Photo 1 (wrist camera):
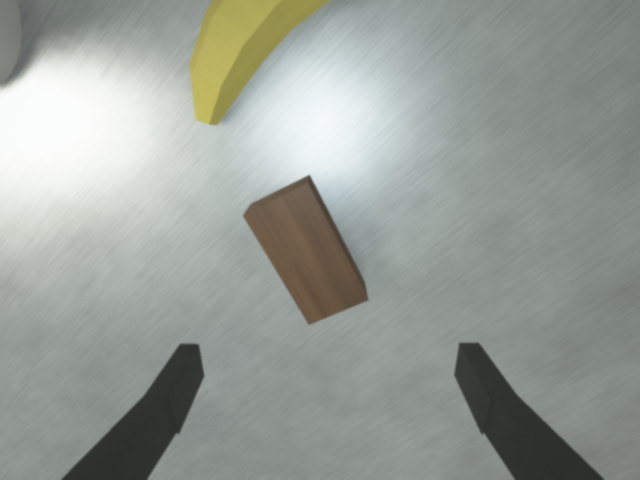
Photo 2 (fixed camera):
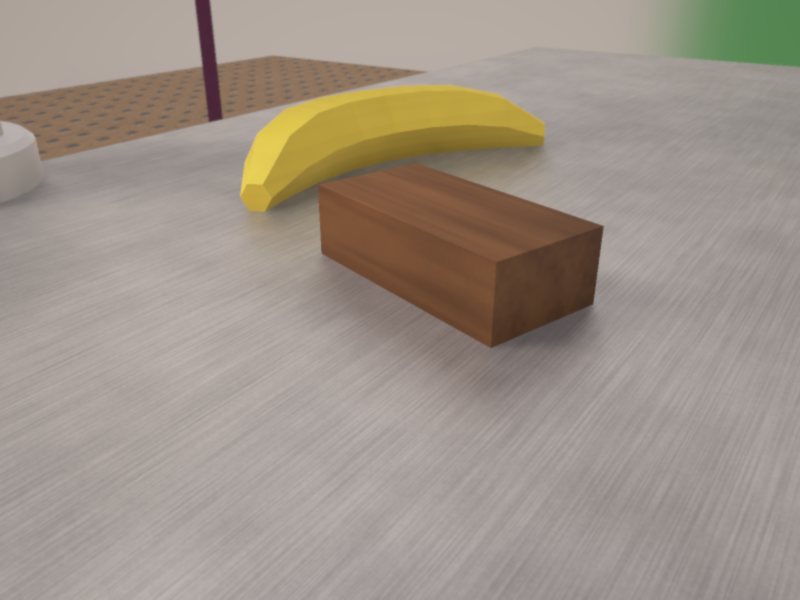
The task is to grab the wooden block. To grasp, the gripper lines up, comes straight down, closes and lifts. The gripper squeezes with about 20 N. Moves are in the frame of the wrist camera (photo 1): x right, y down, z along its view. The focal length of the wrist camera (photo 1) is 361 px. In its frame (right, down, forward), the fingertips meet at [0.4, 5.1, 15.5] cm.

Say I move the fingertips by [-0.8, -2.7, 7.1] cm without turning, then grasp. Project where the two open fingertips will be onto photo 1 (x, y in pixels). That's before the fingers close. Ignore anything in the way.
[226, 279] and [400, 278]

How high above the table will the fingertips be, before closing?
1.2 cm

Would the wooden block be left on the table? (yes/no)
no
